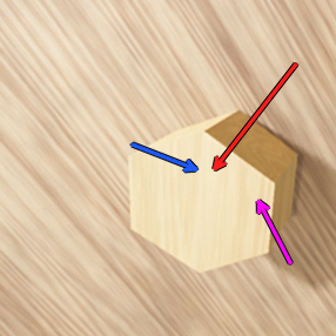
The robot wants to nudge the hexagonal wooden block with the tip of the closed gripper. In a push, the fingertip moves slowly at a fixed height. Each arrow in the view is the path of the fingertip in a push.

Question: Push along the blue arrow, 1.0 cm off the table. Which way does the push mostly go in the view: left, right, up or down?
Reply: right

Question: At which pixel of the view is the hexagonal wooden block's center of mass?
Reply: (219, 189)

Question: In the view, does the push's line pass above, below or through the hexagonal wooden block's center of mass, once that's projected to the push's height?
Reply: Through it

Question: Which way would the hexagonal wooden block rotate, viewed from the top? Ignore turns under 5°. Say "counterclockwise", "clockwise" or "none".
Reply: none
